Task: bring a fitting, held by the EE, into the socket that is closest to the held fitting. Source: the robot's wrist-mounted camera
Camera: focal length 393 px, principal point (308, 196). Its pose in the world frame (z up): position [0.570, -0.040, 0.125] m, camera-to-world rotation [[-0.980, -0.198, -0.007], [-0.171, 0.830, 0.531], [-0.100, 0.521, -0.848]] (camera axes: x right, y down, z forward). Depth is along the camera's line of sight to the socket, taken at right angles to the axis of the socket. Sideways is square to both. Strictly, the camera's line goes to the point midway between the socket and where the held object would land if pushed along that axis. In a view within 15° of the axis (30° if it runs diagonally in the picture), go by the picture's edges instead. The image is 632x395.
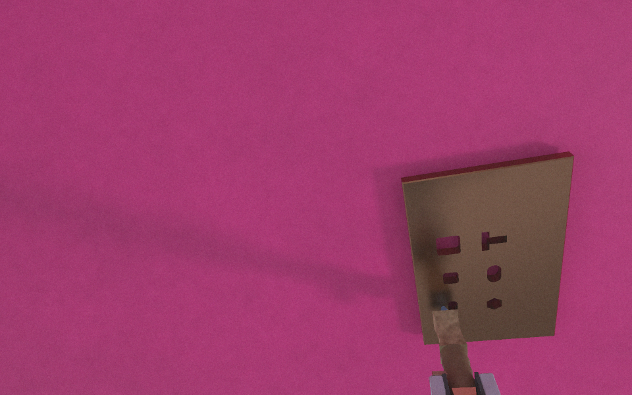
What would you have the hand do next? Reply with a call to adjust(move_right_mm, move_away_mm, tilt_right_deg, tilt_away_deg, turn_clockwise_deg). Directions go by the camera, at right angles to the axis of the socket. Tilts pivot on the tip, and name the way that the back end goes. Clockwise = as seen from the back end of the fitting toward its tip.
adjust(3.9, 0.0, 1, 1, -1)

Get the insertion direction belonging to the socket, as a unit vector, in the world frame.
[0.00, 0.00, -1.00]

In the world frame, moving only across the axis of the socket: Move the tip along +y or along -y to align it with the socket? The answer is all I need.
-y

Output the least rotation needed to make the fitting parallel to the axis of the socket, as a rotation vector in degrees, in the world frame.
[-1, -1, 0]

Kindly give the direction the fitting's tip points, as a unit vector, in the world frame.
[-0.02, 0.01, -1.00]
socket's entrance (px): (453, 307)
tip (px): (443, 309)
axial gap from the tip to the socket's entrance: 0.2 mm
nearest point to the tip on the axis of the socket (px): (453, 307)
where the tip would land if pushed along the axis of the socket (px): (443, 309)
